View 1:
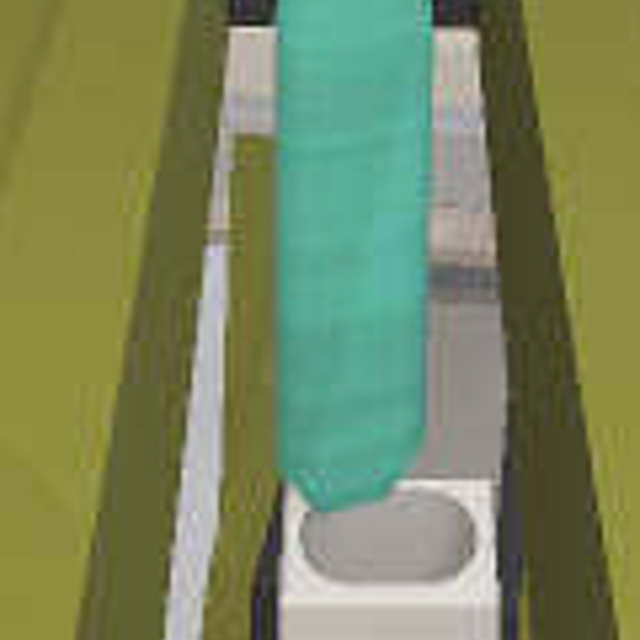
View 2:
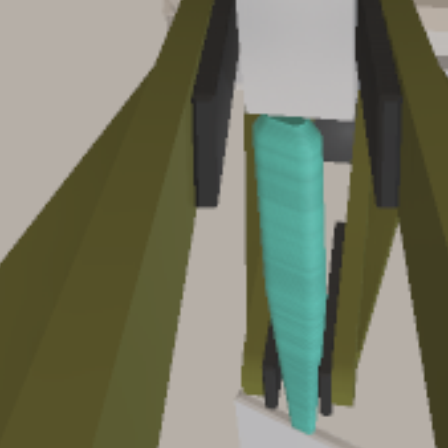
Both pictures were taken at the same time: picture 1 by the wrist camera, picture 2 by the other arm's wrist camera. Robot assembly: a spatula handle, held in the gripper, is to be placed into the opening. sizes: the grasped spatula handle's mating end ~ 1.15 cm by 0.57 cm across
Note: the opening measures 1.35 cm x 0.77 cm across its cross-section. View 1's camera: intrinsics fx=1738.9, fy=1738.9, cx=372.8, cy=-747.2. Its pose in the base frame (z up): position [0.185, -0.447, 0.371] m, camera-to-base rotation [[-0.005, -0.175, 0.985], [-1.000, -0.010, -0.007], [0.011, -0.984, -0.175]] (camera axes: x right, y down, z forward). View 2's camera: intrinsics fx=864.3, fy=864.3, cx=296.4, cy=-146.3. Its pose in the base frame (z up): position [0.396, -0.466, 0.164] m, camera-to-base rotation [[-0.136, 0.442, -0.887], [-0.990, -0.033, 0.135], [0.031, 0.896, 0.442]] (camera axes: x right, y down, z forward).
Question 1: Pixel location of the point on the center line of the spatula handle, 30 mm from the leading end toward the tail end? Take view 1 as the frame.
(353, 135)
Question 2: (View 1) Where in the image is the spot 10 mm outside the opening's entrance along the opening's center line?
(389, 423)
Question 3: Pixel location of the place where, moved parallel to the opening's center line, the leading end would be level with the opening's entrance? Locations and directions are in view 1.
(349, 536)
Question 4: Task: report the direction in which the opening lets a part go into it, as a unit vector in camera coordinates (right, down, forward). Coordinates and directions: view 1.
[-0.01, 0.98, 0.21]
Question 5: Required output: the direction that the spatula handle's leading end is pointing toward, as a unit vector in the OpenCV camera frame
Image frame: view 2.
[-0.03, -0.88, -0.47]
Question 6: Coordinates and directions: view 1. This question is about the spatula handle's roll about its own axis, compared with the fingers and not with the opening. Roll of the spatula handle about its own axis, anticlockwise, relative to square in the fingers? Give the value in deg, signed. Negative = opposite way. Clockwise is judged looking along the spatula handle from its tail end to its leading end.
18
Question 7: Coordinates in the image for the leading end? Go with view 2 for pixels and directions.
(286, 114)
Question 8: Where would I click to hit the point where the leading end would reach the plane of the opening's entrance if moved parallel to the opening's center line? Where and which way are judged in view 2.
(284, 92)
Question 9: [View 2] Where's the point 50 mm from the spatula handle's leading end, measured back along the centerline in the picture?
(297, 318)
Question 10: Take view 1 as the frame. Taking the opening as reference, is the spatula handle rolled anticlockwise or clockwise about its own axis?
Anticlockwise
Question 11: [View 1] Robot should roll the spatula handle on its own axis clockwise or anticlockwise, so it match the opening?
clockwise
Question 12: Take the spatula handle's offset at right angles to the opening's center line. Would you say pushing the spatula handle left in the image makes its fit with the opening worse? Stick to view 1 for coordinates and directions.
Yes
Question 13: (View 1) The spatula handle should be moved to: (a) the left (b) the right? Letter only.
b
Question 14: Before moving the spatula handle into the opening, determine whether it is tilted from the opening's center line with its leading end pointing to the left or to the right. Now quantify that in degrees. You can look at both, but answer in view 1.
0°
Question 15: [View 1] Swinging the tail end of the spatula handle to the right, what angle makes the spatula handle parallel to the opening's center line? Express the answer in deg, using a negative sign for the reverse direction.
0
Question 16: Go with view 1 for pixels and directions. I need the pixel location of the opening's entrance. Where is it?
(388, 535)
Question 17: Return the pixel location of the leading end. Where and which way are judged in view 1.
(350, 486)
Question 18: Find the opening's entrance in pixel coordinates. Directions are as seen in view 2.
(303, 94)
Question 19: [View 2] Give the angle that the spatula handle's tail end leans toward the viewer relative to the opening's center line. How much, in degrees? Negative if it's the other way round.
0
